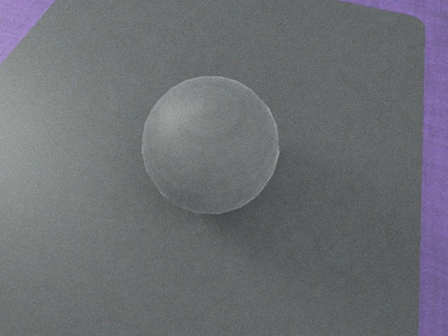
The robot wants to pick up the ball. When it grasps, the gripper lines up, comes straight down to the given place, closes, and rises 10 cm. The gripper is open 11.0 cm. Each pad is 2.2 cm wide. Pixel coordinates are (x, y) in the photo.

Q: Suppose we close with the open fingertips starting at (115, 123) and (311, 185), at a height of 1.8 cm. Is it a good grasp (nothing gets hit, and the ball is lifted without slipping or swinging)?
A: Yes.
